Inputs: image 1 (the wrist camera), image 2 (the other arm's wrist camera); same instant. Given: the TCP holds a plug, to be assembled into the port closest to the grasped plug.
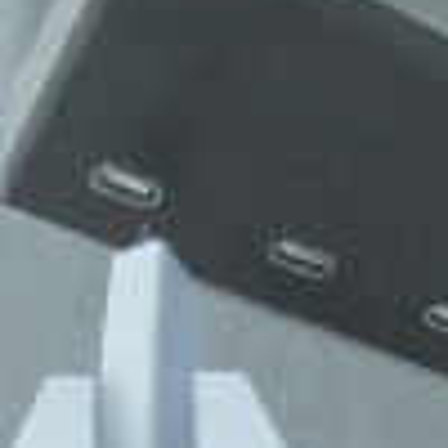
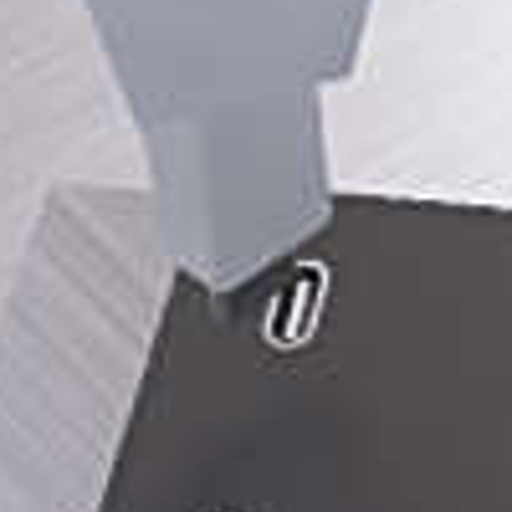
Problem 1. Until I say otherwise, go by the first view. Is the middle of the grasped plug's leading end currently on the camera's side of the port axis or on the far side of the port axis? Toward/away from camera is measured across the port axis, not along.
Far side

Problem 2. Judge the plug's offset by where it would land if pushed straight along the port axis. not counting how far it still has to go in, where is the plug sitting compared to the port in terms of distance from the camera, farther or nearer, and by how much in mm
farther, 3.9 mm

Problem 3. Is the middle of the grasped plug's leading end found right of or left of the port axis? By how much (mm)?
Right, 4.7 mm

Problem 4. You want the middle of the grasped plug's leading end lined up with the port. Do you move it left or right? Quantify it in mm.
Left, 4.7 mm

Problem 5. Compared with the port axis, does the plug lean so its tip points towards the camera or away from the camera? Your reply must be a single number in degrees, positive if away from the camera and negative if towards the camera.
1

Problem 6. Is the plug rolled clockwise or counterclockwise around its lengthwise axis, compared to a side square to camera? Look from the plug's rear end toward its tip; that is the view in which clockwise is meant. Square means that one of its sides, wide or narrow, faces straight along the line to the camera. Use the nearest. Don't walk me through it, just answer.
Counterclockwise

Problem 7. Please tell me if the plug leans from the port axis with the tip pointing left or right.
Right

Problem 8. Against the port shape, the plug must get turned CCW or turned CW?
CCW

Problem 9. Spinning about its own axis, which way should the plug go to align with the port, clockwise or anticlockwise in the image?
It should go anticlockwise.
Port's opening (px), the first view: (126, 186)
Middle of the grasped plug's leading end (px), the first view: (161, 244)
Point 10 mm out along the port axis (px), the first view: (125, 234)
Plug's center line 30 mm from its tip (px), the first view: (150, 410)
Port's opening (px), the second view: (296, 303)
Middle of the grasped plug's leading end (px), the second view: (257, 296)
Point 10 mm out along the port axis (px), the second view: (286, 223)
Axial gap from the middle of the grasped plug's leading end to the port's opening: 7.3 mm
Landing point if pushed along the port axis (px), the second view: (265, 354)
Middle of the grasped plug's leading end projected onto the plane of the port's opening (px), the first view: (160, 209)

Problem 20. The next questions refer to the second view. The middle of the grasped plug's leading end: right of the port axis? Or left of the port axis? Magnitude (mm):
Left, 3.1 mm
